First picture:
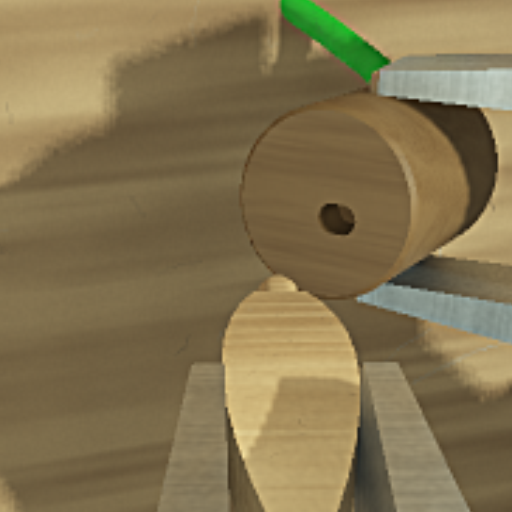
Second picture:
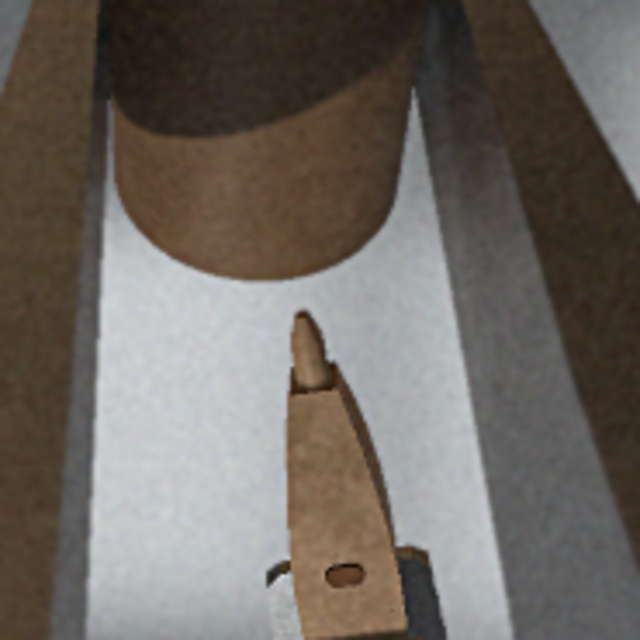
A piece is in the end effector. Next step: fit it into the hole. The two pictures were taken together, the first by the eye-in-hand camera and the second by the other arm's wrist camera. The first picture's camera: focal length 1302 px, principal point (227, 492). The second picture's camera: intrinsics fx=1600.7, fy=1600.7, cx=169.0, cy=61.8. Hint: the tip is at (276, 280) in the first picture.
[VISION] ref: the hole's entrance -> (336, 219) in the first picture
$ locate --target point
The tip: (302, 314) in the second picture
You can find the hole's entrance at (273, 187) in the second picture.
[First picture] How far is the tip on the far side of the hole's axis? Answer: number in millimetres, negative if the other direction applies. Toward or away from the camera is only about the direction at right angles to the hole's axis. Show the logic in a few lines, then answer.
The first picture: tip at (276, 280), hole at (336, 219)
The second picture: tip at (302, 314), hole at (273, 187)
Let g be the gap along the axis, d the offset away from the first picture's camera, and s the offset downward in the first picture
s ≈ 3.1 mm
In the first picture it looks 8.8 mm out along the axis: 0.45 g + 0.9 d - 0.02 s = 8.8
In the second picture it looks 11.0 mm out along the axis: 0.64 g - 0.68 d + 0.36 s = 11.0
Solving: g = 16.9 mm, d = 1.4 mm
So: 1.4

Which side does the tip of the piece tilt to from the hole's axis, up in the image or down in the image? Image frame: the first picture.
Up

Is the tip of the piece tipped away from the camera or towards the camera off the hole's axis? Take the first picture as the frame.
Away
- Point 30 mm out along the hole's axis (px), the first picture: (217, 277)
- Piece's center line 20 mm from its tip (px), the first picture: (285, 376)
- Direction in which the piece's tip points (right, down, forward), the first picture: [-0.02, -0.60, 0.80]
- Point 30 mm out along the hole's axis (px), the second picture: (258, 388)
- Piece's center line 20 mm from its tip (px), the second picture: (337, 508)
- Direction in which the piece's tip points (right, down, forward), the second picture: [-0.18, -0.94, -0.27]
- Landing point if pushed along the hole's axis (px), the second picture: (314, 193)
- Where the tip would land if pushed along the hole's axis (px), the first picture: (338, 247)

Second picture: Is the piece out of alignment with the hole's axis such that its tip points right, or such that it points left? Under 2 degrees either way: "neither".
Left

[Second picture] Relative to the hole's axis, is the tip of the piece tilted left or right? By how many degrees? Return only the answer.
Left, 14 degrees
